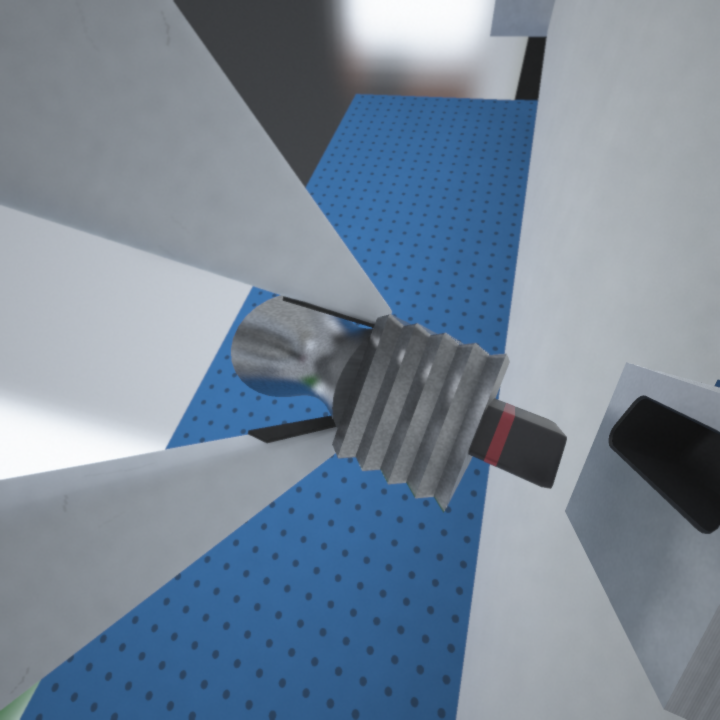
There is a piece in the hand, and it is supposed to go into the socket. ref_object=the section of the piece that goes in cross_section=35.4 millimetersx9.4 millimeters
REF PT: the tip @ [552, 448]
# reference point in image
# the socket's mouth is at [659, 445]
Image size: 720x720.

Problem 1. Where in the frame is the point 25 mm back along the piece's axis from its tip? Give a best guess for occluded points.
[440, 402]
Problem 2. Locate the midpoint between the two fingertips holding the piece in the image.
[368, 372]
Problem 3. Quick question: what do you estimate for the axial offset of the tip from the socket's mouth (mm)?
14
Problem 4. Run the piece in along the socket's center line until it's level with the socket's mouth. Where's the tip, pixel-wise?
[625, 472]
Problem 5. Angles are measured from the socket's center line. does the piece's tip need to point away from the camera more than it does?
yes
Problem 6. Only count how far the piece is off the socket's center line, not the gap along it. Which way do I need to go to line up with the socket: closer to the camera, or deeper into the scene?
Closer to the camera.
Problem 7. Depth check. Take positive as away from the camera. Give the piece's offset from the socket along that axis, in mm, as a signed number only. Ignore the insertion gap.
+9
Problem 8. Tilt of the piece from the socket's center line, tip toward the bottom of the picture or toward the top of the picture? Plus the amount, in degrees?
4° down
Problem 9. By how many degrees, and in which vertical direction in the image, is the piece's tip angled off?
4° down
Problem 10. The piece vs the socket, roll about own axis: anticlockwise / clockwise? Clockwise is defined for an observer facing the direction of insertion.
anticlockwise
